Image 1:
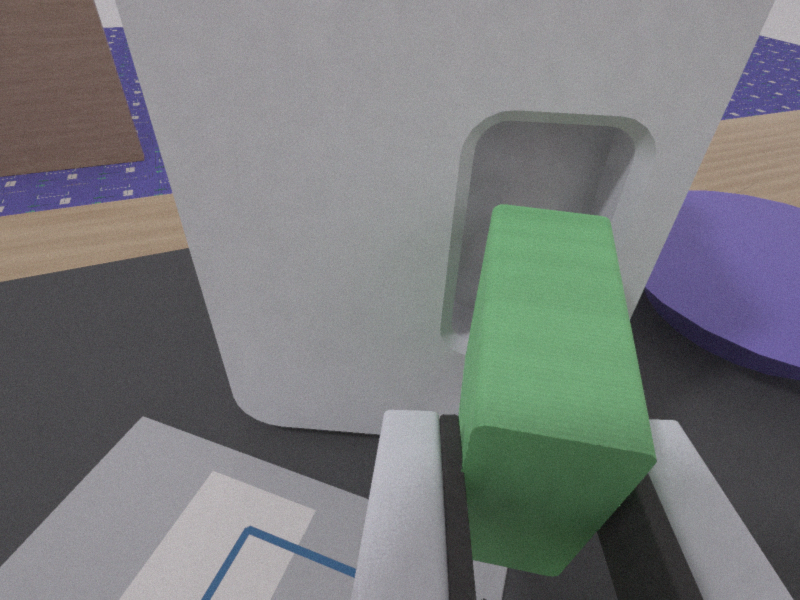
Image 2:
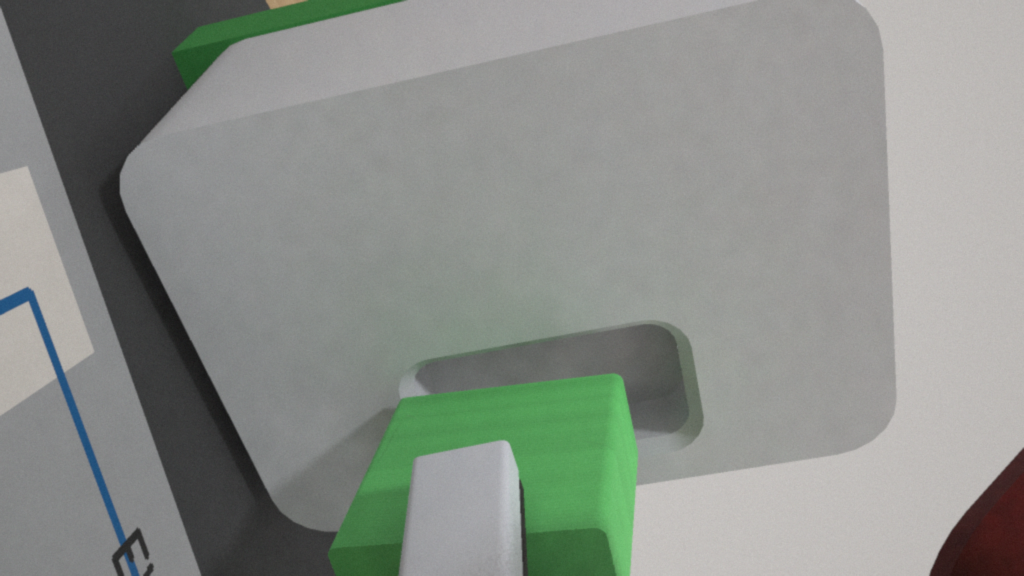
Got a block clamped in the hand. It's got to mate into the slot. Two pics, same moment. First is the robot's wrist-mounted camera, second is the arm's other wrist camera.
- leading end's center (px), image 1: (526, 301)
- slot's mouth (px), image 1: (531, 259)
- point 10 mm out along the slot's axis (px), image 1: (541, 300)
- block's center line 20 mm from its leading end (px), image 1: (525, 412)
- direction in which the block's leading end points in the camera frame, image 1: [0.19, -0.70, 0.69]
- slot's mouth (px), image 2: (552, 407)
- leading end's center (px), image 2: (517, 428)
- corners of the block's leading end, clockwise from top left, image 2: (396, 398), (621, 372), (639, 459), (423, 479)
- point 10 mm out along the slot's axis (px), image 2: (552, 451)
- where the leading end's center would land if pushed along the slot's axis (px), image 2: (518, 411)
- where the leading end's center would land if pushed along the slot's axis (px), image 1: (522, 285)

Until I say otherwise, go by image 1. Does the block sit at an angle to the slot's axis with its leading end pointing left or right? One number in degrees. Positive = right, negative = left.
8

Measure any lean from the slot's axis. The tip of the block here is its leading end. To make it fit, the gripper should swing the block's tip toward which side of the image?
Left

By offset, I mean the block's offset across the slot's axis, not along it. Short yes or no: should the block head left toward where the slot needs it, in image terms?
No

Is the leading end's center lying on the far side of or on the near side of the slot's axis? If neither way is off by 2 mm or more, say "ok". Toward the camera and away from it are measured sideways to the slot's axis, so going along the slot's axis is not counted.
far side

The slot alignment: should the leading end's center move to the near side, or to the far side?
near side

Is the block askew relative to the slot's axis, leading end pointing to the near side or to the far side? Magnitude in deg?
3 deg to the near side

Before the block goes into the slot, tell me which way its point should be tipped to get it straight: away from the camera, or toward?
Away

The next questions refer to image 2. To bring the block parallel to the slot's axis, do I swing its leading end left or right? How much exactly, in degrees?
7 deg left

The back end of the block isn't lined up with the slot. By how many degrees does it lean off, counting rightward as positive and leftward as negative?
-7°
